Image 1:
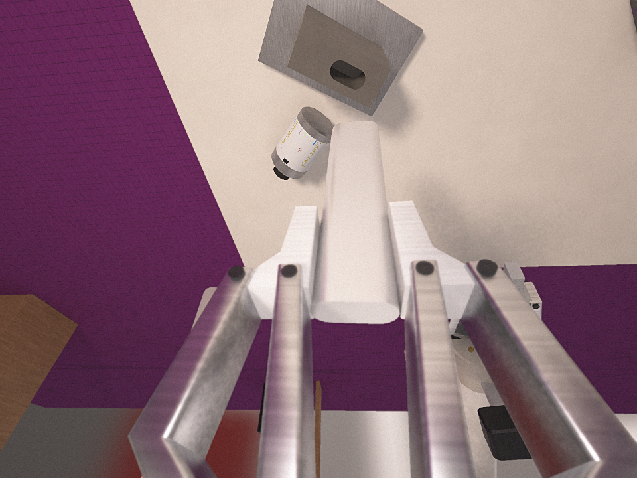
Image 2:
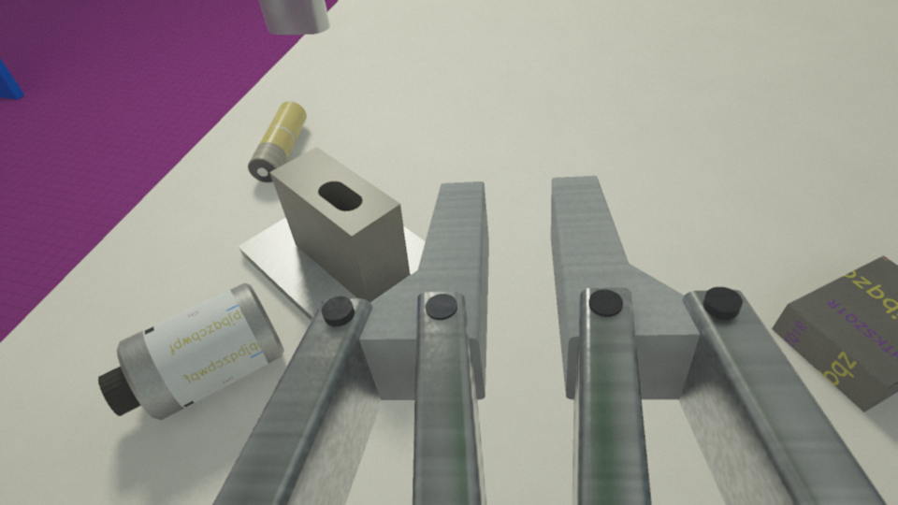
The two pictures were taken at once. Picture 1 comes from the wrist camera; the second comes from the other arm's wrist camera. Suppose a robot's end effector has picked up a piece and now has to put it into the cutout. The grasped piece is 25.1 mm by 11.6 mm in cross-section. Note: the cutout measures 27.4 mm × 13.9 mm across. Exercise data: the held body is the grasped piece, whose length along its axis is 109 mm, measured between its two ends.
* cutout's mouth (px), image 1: [347, 75]
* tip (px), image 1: [355, 132]
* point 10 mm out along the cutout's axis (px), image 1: [348, 80]
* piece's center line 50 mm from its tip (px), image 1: [354, 187]
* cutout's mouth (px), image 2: [340, 195]
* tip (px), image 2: [299, 28]
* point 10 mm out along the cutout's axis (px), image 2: [336, 179]
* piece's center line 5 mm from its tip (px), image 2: [295, 14]
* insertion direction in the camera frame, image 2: [0.04, 0.69, 0.73]
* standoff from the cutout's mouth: 84.4 mm
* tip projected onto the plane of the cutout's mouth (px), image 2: [340, 195]
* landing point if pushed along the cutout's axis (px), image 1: [348, 75]

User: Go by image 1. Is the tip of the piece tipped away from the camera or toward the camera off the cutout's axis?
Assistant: away

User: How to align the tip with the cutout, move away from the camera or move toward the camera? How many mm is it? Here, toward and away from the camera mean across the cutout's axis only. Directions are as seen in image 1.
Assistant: toward, 0.1 mm

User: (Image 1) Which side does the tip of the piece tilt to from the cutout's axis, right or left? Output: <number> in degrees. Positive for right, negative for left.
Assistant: 3

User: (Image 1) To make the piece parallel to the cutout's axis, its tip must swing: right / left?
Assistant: left

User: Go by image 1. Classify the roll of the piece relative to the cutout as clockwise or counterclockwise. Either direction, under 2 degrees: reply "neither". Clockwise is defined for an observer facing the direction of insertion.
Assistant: counterclockwise

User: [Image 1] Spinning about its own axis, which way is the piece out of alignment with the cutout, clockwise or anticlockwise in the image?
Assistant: It's out anticlockwise.

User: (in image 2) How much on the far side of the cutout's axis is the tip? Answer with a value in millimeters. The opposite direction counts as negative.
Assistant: -0.1
